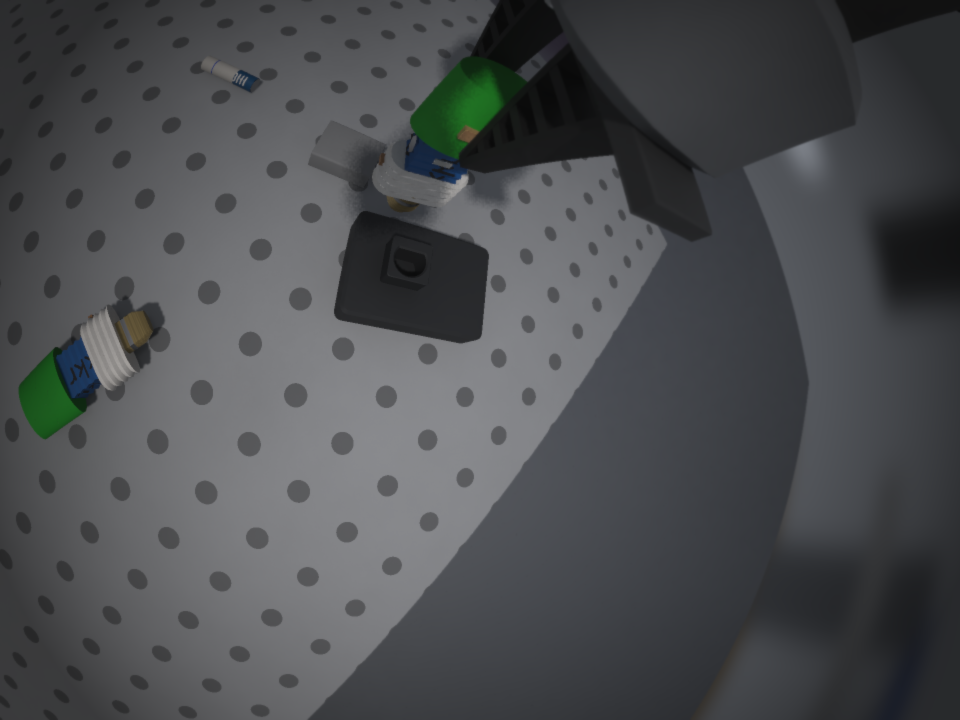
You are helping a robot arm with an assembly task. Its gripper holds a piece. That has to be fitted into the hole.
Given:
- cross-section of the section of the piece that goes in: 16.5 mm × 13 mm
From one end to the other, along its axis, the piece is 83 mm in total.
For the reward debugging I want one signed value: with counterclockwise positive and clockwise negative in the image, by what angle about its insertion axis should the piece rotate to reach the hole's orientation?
-6°

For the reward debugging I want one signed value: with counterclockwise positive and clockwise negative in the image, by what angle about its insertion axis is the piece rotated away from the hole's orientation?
6°

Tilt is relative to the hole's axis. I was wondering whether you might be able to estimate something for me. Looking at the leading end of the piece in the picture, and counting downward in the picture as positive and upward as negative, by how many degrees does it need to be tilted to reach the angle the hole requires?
-4°

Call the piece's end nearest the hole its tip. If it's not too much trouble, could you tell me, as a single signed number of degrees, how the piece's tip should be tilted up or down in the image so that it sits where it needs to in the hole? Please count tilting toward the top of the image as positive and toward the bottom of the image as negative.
+4°

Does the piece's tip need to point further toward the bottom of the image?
No

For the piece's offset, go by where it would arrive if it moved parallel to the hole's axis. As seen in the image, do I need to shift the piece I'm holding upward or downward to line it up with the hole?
downward

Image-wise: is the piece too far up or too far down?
Too far up

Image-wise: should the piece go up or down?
Down

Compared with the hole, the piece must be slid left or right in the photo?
Right

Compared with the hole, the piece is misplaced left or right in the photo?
Left
